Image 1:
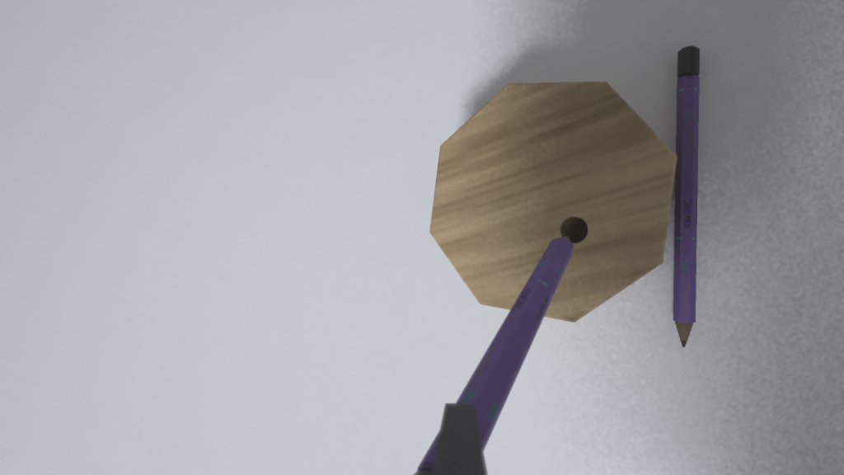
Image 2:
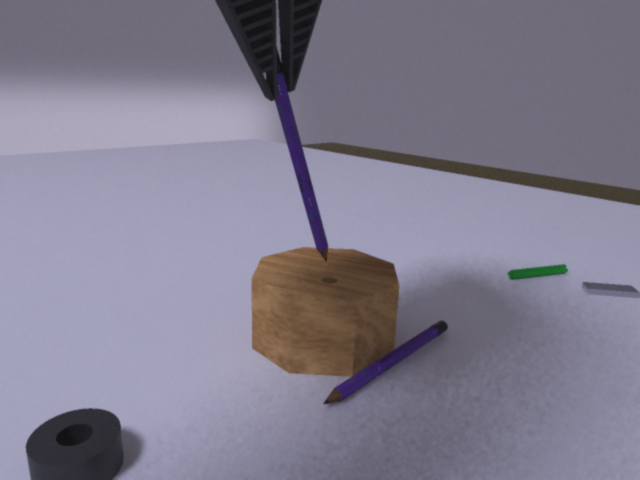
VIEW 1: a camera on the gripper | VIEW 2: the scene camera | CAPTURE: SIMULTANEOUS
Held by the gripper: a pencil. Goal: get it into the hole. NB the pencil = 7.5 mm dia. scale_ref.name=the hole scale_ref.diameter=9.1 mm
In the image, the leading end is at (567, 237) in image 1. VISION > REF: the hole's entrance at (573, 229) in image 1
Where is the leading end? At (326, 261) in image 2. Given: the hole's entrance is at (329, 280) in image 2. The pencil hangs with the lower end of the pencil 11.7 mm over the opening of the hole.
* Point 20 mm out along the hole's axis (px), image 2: (330, 245)
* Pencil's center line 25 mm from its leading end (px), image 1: (551, 267)
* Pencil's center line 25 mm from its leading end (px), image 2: (315, 222)
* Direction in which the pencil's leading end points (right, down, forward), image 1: [0.44, -0.33, 0.84]
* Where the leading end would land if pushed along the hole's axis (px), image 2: (325, 281)

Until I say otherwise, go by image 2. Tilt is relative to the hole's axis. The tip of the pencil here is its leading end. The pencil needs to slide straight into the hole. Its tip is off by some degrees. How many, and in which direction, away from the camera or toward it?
16 degrees, away from the camera.
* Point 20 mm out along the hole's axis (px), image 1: (564, 227)
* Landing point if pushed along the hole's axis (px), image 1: (572, 238)
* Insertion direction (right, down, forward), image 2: [-0.03, 0.95, 0.30]

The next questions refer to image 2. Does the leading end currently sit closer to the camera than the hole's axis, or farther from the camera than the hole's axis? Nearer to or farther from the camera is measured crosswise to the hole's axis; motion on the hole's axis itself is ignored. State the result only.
Closer

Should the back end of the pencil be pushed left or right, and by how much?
Right, 14°

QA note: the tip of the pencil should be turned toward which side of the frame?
Left
